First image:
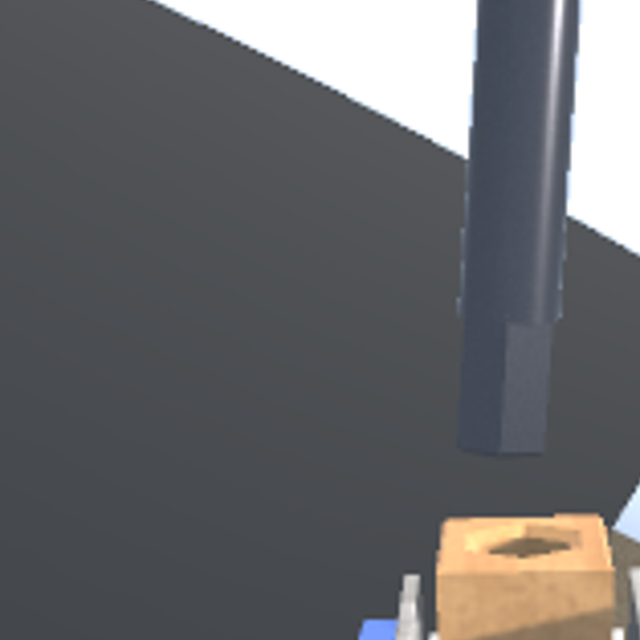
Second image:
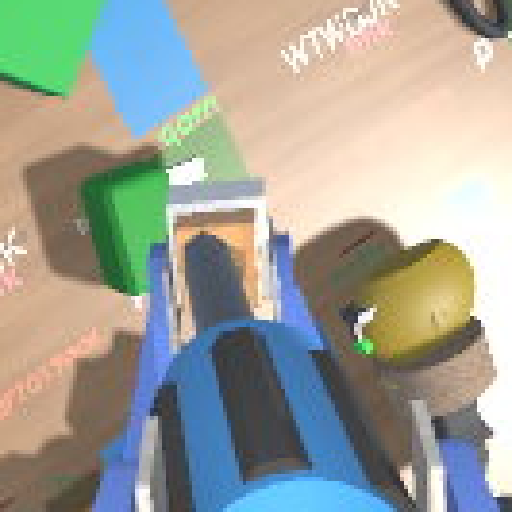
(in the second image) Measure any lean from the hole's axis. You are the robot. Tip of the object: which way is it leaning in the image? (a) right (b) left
b
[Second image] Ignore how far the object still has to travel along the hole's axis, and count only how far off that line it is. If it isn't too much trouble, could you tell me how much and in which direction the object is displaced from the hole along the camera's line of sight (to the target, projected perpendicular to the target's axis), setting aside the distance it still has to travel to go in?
3.8 mm toward the camera
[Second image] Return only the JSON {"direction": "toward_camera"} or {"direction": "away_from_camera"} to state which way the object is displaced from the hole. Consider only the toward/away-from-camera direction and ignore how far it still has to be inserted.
{"direction": "toward_camera"}
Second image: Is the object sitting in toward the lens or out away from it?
in
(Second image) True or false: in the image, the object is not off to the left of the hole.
False
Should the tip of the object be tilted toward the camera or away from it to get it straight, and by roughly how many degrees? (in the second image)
Toward the camera, 4°
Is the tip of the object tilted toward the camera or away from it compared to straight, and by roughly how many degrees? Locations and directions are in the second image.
Away from the camera, 4°
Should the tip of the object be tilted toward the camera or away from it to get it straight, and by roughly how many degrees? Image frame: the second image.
Toward the camera, 4°
